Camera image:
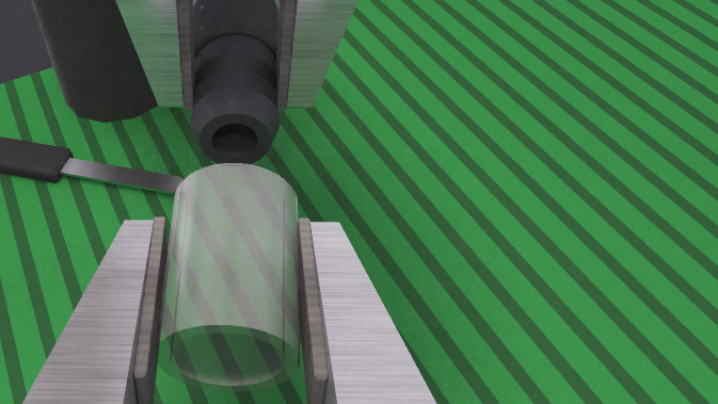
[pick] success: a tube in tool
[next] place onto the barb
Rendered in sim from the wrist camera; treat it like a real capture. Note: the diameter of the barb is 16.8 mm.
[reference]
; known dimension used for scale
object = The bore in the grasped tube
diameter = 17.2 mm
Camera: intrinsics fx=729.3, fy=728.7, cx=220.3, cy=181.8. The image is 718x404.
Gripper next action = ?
Tilt the tube's rear end 2 deg right and 5 deg to the near side, pivoting on its leading end. Move the tube 4.8 mm to the near side. Then guide it straight on.
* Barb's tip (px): (234, 141)
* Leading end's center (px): (236, 202)
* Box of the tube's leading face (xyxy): [174, 161, 297, 238]
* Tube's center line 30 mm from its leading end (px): (227, 358)
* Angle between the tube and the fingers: 13 deg
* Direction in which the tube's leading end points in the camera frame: [0.06, -0.76, 0.64]
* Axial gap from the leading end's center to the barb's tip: 11.1 mm
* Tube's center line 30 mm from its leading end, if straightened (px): (235, 349)
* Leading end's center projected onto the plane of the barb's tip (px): (236, 160)
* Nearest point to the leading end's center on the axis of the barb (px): (234, 183)
